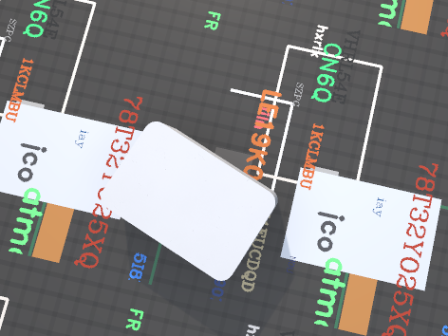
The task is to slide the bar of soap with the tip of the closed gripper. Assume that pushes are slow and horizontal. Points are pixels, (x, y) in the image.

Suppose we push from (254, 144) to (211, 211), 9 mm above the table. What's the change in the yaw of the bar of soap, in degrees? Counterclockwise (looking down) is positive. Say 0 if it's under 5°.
-27

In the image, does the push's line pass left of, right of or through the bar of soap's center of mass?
Right of it

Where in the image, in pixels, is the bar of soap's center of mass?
(194, 198)

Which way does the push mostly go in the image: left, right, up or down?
down
